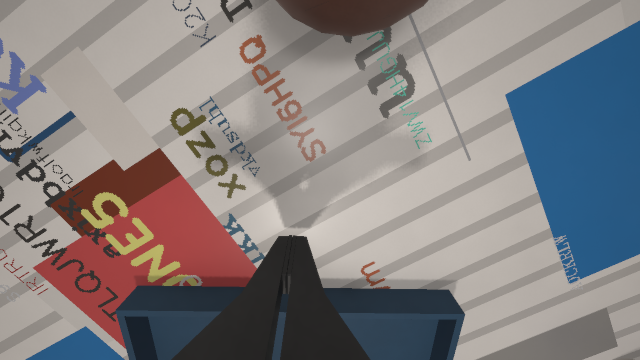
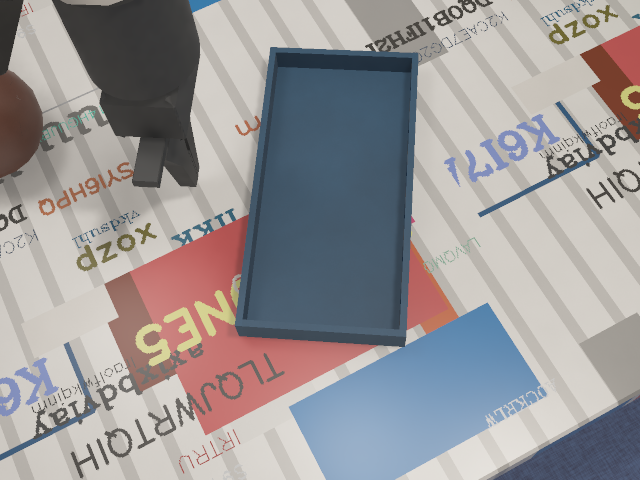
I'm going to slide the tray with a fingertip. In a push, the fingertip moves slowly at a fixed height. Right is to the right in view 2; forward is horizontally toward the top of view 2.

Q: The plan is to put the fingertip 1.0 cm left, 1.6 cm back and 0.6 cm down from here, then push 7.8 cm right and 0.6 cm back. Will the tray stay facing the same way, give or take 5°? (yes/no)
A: no
